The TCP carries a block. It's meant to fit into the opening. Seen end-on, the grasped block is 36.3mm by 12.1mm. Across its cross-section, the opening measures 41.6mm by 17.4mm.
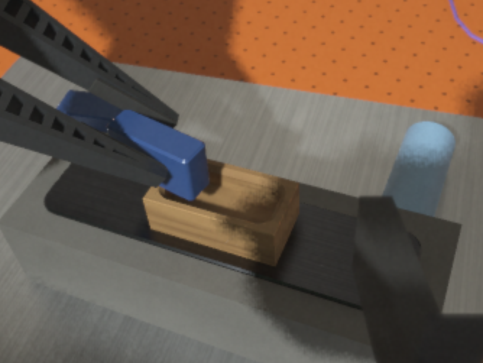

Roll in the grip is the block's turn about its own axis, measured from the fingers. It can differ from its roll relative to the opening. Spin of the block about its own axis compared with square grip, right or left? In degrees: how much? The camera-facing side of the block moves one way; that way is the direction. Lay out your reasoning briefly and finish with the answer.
Across its leading end, its midline runs from x=154, y=182 to x=171, y=165
Square in the fingers, that would run from x=160, y=183 to x=164, y=163
So it's rolled about 29° left
=> 29 degrees left

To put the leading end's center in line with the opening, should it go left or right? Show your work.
Leading end at x=162, y=173, opening at x=221, y=189
Gap along the axis ≈ 1.9 mm
Pushed straight in, it lands at x=163, y=177
Its miss has a component of 54.5 px left
Scale that way ≈ 2.74 px/mm
Offset = 54.5 / 2.74 = 19.9 mm
=> Right

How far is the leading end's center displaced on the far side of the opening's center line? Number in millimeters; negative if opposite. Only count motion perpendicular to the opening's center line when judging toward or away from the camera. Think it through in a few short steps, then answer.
Leading end at x=162, y=173, opening at x=221, y=189
Gap along the axis ≈ 1.9 mm
Pushed straight in, it lands at x=163, y=177
Its miss has a component of 22.7 px to the far side
Scale that way ≈ 1.99 px/mm
Offset = 22.7 / 1.99 = 11.4 mm
=> +11.4

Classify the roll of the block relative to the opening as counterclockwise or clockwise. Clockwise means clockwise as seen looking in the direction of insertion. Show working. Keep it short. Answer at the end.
Across its leading end, its midline runs from x=154, y=182 to x=171, y=165
Matched to the opening, that would run from x=156, y=183 to x=169, y=164
So it's rolled about 11° clockwise
=> Clockwise

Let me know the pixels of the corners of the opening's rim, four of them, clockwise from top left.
x=180, y=160, x=283, y=187, x=266, y=222, x=159, y=192

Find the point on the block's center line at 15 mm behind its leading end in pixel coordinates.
x=156, y=144

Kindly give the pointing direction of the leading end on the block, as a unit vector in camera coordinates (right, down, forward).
[0.05, 0.68, 0.73]

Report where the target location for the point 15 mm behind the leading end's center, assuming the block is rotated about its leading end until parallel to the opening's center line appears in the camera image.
x=156, y=144

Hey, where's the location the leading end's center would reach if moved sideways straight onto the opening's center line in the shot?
x=220, y=186
